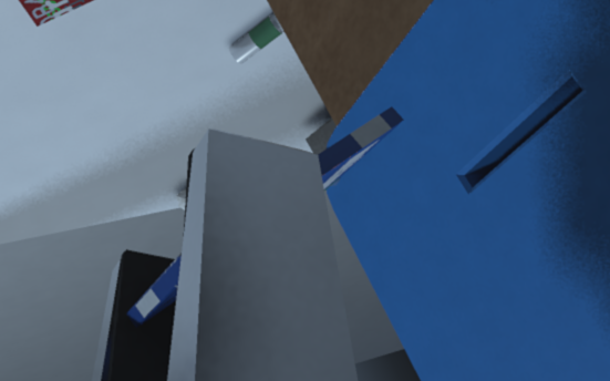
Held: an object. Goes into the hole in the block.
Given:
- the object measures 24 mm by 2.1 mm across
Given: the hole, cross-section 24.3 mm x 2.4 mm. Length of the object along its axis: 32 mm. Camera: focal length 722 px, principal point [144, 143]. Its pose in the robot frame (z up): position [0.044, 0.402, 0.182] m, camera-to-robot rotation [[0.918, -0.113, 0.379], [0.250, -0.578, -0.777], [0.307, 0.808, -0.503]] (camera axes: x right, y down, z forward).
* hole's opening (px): [514, 137]
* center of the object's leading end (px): [344, 162]
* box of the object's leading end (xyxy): [295, 105, 405, 209]
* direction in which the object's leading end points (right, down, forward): [0.75, -0.39, 0.54]
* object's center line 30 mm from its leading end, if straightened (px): [130, 195]
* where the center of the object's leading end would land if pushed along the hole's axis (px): [514, 136]
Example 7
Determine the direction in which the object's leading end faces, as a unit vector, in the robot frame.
[0.93, 0.00, -0.36]
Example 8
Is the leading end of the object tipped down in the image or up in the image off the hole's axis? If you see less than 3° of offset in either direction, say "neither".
up
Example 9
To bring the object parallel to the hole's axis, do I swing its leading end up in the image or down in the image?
down
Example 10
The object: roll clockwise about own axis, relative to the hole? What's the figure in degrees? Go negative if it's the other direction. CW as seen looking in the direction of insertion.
5
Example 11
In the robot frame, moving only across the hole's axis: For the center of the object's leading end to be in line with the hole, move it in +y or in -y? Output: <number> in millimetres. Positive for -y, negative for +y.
0.1
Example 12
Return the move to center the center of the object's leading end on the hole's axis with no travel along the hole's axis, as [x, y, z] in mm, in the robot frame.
[0.0, -0.1, 0.0]
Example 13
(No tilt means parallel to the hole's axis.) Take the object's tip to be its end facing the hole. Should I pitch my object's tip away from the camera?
No.
